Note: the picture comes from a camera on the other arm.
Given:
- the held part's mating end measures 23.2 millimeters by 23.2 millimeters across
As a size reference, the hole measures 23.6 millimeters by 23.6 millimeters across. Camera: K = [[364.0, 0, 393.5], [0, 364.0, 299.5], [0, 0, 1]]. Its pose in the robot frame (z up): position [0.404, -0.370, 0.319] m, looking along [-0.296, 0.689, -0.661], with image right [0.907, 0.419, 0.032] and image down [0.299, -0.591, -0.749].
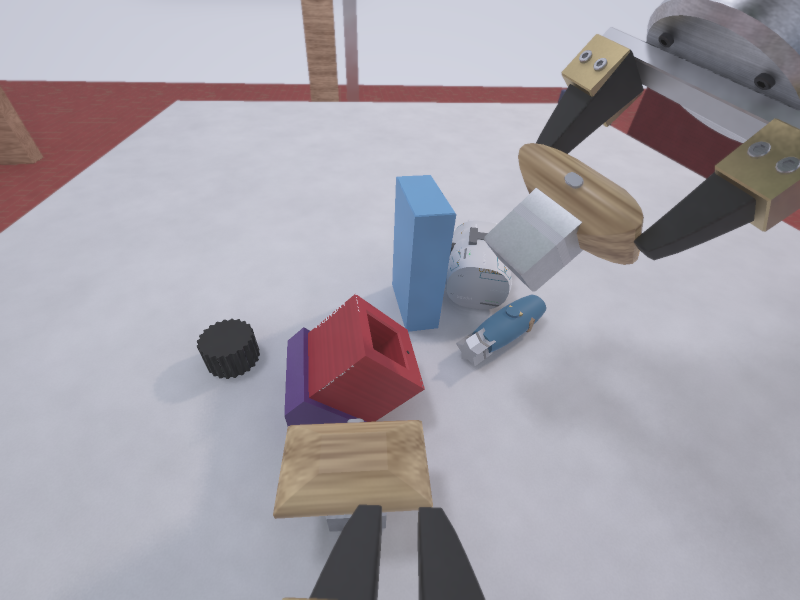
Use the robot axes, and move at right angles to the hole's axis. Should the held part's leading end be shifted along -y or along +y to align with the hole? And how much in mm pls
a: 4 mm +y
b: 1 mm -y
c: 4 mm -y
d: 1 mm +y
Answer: a
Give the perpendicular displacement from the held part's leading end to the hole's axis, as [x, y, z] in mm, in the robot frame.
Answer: [-4.5, 3.8, 1.5]
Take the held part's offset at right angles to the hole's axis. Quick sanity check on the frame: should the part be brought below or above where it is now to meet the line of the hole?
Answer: Above
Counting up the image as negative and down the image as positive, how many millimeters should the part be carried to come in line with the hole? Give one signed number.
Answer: -5 mm
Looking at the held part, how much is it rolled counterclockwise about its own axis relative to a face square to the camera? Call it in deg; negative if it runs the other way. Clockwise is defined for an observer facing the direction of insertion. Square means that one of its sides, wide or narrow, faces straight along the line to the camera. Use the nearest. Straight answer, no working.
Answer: -24.4
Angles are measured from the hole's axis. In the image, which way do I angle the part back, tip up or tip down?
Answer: Tip up
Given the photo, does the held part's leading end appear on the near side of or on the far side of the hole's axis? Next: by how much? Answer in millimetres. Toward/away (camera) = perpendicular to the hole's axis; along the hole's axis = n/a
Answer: Near side, 3 mm
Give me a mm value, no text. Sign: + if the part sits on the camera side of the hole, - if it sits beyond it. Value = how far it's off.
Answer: 3
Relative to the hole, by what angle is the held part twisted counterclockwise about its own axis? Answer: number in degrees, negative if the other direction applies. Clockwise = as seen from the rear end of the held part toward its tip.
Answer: 20.0
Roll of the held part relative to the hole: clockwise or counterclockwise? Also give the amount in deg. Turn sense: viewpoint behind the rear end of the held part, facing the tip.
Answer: Counterclockwise, 20.0°
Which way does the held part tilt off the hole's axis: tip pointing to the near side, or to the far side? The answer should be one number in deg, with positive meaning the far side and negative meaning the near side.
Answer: -6.0
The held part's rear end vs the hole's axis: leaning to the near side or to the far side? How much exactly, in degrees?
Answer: Far side, 6.0°
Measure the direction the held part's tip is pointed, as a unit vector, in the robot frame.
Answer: [-0.50, -0.54, -0.68]
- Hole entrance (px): (387, 339)
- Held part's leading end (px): (508, 266)
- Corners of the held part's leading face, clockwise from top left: (483, 239), (520, 275), (532, 291), (498, 258)
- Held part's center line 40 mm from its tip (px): (588, 194)
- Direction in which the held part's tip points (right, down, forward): [-0.70, 0.68, 0.22]
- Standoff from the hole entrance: 65 mm
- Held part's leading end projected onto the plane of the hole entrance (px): (392, 350)
